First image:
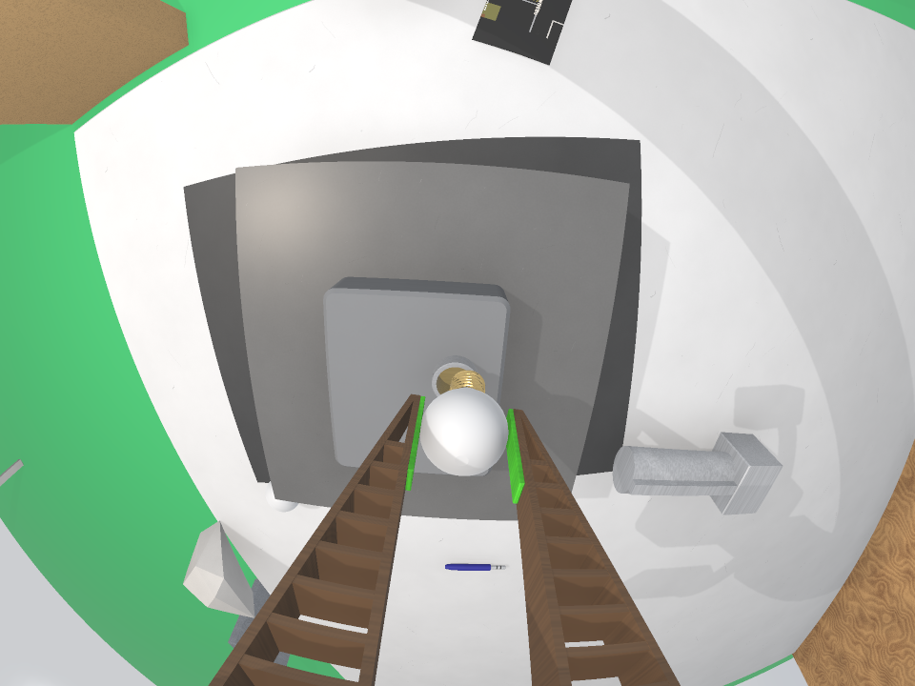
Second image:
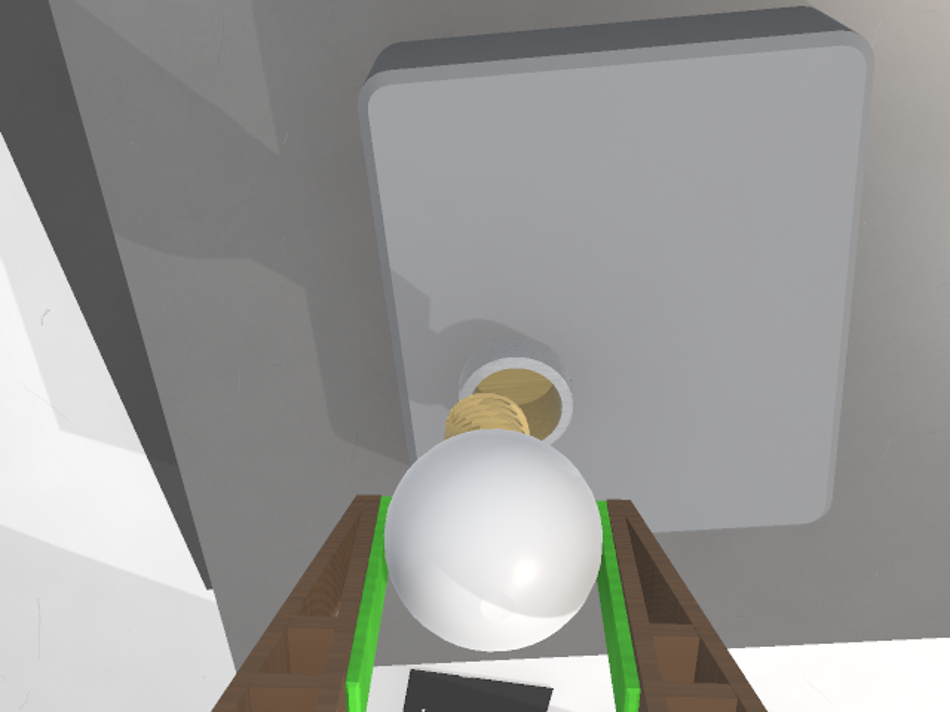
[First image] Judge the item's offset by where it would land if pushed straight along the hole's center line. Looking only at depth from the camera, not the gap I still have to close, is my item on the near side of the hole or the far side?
It's on the near side.
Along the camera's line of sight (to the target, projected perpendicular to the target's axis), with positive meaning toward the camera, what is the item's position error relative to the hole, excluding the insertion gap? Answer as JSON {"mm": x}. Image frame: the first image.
{"mm": 1.4}
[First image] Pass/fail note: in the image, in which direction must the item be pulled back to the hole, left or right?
Left
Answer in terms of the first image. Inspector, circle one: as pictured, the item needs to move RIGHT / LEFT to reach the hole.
Left
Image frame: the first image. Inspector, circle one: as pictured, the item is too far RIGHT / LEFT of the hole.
Right
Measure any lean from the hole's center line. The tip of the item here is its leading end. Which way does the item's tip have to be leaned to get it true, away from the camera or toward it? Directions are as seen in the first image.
Away
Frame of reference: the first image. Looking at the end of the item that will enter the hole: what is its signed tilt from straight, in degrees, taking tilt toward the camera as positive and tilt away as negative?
4°
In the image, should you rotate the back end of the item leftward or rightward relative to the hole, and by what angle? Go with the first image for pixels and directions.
Rightward, 3°
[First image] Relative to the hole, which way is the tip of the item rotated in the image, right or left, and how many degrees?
Right, 3 degrees
